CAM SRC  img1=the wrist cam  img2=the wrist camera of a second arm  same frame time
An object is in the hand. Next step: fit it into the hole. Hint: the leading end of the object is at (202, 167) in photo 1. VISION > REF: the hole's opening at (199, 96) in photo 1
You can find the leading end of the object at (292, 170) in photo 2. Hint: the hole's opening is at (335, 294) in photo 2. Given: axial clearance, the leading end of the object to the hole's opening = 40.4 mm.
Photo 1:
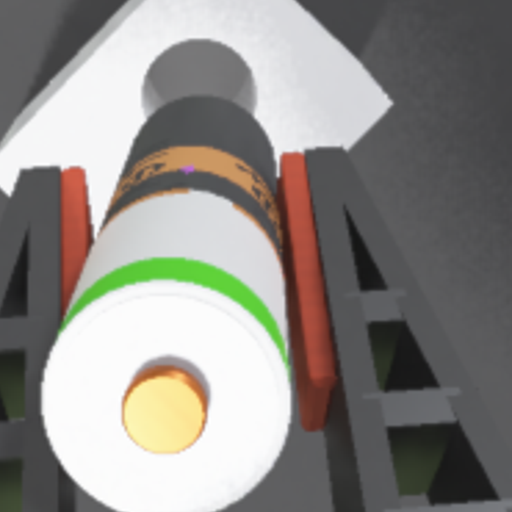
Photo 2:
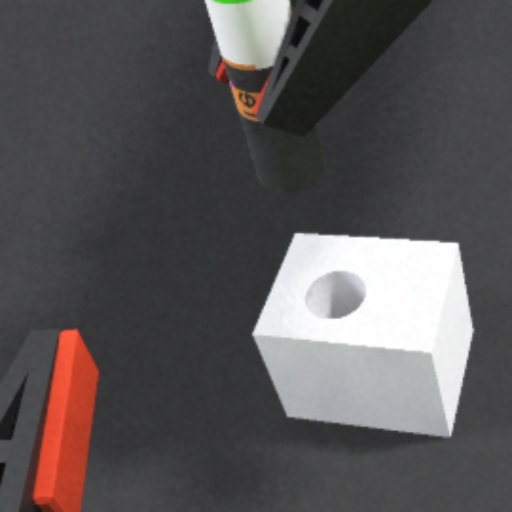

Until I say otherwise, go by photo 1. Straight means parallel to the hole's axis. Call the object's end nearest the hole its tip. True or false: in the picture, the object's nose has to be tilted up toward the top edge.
False

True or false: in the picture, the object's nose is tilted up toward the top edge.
True

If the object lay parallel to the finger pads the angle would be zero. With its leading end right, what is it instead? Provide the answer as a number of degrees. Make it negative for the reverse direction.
6

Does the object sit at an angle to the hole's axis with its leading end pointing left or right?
right

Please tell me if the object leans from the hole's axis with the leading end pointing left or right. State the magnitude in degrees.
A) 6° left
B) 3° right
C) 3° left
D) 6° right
B

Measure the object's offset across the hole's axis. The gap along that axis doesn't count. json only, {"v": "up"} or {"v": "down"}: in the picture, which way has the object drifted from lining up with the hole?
{"v": "up"}

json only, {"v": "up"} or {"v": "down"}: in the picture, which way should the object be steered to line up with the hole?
{"v": "down"}
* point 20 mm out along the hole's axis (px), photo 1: (200, 130)
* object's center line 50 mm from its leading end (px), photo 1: (165, 404)
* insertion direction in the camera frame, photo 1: [-0.01, -0.06, 1.00]
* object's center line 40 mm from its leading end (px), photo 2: (249, 7)
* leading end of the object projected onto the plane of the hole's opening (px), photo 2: (332, 296)
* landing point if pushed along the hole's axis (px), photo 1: (198, 89)
